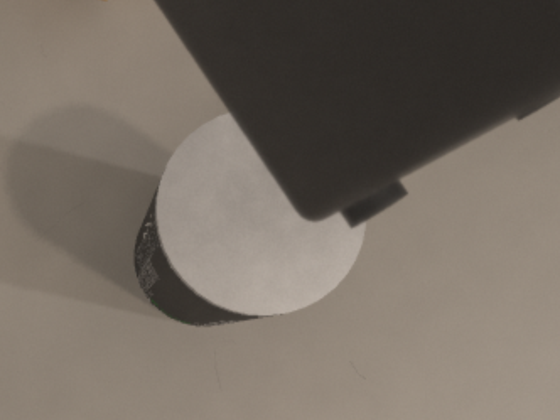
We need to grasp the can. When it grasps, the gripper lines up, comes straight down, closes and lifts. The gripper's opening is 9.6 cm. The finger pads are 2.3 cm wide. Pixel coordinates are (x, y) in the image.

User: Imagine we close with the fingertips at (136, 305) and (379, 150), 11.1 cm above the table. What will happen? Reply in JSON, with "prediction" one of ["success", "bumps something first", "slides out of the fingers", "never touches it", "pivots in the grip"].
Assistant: {"prediction": "success"}
